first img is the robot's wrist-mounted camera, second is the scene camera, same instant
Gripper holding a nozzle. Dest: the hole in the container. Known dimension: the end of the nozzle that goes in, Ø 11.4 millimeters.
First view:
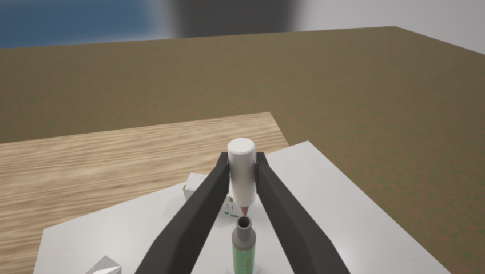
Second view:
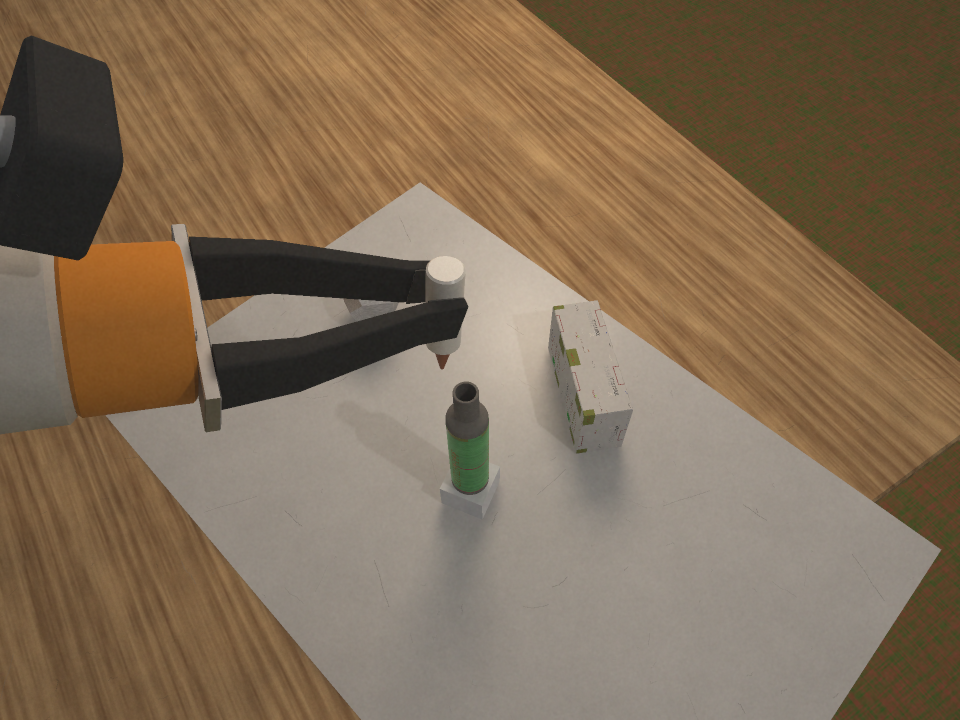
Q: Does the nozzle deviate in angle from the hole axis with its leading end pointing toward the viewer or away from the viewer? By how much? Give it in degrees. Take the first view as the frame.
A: 5° toward

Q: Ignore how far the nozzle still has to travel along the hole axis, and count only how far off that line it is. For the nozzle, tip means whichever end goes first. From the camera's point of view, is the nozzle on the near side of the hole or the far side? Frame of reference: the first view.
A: The near side.

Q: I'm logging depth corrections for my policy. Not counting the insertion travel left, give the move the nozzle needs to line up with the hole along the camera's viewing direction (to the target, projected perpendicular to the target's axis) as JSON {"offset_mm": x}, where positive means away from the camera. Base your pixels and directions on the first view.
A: {"offset_mm": 13}

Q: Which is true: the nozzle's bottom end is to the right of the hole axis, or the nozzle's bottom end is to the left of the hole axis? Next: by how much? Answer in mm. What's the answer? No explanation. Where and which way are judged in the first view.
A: 1 mm right

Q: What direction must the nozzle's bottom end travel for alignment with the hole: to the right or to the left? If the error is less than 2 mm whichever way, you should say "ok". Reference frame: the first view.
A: ok

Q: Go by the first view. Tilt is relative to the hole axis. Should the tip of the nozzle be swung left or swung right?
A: It should be swung left.

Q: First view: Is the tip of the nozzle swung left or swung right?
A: It's swung right.
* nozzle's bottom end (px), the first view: (245, 215)
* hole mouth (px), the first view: (243, 222)
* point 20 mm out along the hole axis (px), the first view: (244, 210)
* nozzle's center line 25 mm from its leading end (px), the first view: (244, 194)
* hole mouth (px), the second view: (465, 392)
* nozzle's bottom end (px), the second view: (442, 367)
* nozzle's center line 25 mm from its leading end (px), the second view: (443, 337)
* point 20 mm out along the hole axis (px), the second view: (464, 373)
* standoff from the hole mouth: 34 mm
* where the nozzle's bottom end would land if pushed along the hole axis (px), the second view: (445, 400)
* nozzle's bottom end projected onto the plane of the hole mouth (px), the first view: (244, 234)

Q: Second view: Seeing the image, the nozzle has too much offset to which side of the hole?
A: The left

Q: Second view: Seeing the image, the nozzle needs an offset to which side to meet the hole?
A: The right
